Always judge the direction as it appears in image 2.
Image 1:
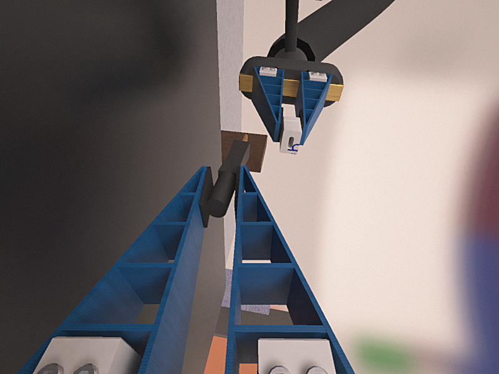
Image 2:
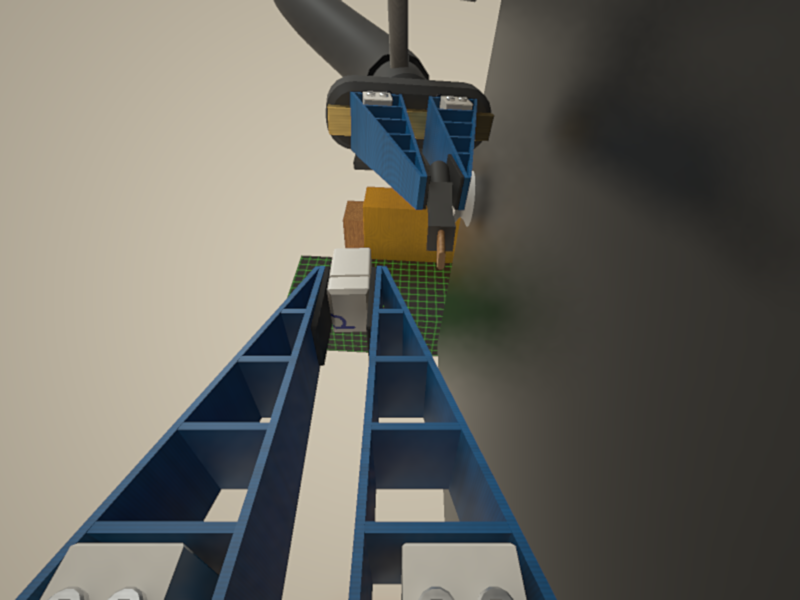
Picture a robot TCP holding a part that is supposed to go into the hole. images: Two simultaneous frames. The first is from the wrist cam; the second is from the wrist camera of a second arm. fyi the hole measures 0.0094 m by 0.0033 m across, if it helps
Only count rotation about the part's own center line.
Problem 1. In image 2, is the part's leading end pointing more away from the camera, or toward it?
Toward
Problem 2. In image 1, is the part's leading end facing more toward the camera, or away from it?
Away
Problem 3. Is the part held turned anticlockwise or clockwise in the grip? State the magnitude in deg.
Anticlockwise, 5°
